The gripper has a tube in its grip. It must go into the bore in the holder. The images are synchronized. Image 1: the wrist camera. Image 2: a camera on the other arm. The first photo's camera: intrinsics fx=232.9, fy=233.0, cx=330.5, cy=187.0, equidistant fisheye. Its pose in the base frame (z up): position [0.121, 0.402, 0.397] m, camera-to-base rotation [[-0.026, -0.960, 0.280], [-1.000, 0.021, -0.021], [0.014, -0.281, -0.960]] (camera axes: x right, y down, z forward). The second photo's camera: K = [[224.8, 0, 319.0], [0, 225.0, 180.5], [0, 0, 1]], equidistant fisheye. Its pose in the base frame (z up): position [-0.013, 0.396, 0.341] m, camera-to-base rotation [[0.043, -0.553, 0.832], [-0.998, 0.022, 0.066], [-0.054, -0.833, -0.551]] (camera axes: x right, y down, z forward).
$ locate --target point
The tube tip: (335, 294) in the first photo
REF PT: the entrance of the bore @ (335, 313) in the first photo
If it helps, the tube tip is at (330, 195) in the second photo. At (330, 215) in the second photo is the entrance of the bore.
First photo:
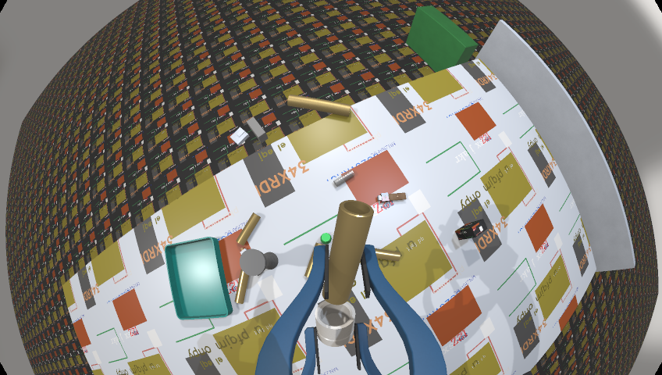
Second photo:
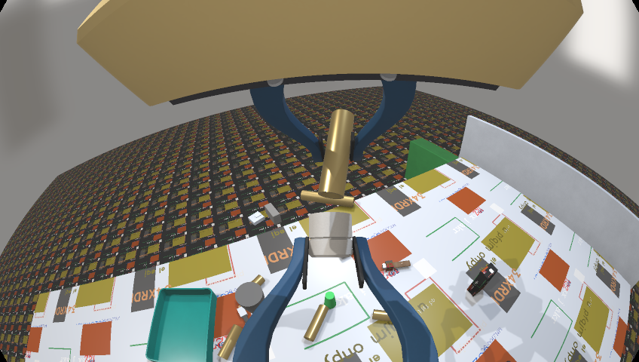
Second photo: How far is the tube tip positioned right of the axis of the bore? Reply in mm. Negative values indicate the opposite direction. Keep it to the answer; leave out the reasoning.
0.5
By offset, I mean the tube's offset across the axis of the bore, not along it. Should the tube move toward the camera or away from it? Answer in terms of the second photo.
toward
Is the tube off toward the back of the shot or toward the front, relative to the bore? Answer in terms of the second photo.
Toward the back
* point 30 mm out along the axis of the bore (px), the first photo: (335, 279)
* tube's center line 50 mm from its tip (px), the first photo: (353, 223)
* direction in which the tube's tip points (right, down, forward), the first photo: [-0.16, 0.92, 0.37]
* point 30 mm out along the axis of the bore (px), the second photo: (329, 167)
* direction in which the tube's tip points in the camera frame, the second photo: [-0.17, 0.94, -0.29]
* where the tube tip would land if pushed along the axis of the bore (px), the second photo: (331, 216)
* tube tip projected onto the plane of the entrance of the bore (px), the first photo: (335, 307)
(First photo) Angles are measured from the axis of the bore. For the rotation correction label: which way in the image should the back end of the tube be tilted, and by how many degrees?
Left, 9.6°
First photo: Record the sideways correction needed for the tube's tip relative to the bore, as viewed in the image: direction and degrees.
Right, 9.6°
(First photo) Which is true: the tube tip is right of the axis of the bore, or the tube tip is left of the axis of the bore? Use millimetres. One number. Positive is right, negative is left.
0.2
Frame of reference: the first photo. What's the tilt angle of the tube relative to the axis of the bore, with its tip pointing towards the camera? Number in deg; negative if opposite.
0.2
